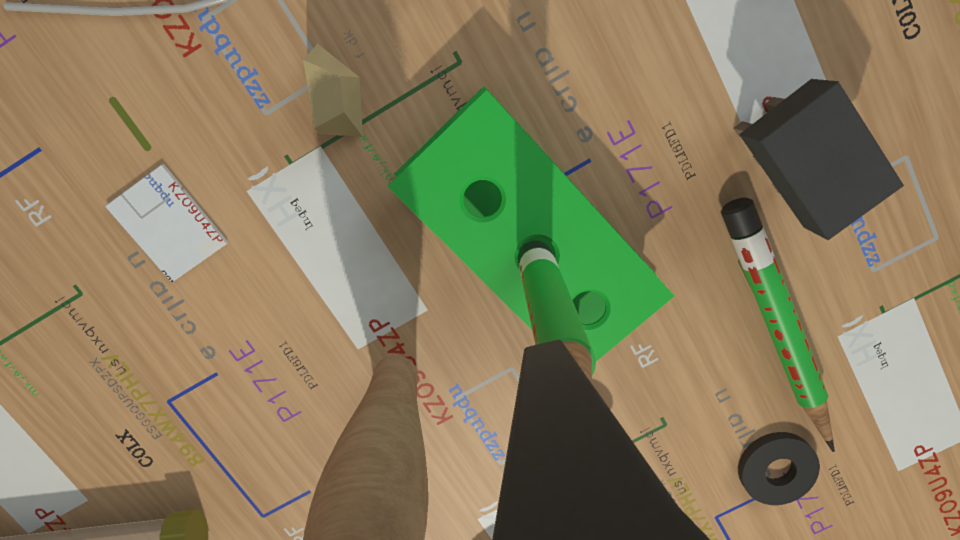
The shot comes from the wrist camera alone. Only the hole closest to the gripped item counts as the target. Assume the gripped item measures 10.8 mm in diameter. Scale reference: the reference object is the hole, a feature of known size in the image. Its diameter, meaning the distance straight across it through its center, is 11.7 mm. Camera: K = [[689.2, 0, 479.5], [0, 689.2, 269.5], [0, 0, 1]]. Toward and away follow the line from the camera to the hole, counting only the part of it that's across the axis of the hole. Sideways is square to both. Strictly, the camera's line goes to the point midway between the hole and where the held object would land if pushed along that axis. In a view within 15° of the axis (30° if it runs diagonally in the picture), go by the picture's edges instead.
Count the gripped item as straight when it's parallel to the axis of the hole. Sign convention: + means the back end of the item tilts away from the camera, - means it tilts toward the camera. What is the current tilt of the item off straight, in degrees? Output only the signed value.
-3
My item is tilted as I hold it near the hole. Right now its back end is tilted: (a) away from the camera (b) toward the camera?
b
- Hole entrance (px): [537, 256]
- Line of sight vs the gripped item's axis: 15°
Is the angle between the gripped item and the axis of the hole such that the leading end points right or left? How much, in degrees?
Right, 1°
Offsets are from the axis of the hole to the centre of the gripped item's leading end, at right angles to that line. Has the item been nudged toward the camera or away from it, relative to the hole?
Toward it
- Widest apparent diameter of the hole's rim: 38 px
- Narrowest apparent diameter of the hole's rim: 36 px
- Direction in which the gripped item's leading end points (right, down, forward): [0.00, -0.27, 0.96]
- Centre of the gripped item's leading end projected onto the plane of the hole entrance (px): [534, 255]
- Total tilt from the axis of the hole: 3°
